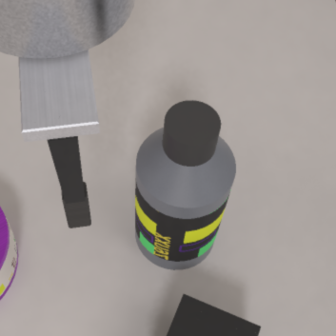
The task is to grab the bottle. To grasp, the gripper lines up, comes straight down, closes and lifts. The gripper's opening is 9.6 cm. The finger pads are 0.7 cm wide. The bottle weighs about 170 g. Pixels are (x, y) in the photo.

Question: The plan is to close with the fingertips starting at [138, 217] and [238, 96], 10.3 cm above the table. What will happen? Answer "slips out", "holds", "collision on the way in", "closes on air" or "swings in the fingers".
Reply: holds
